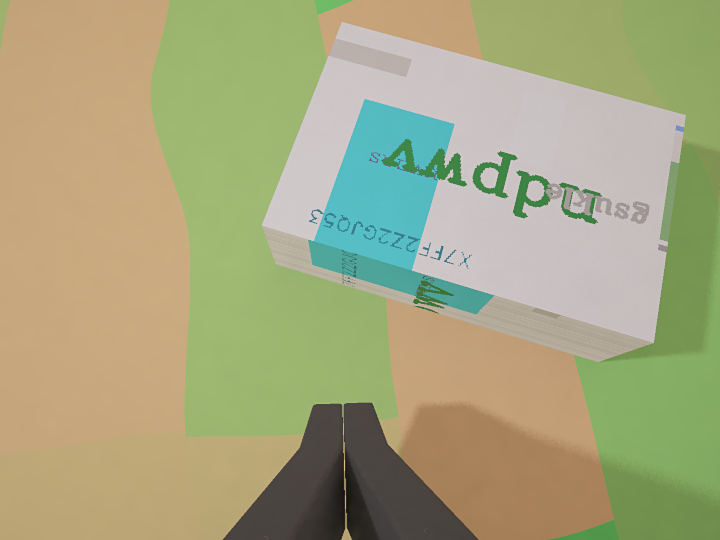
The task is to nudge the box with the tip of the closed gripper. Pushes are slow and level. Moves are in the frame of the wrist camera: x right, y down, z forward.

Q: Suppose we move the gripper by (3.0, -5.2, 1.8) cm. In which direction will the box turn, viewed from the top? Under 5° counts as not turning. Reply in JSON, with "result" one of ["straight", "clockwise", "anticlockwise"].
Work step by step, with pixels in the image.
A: The push goes from (343, 442) to (453, 234).
In the image, it goes mostly up.
The center of mass is at (470, 193). Projected to the push's height, it's at (479, 176).
The push's line passes through the center of mass.
Pushing up, through the center of mass, slides it with almost no turn.
Answer: {"result": "straight"}
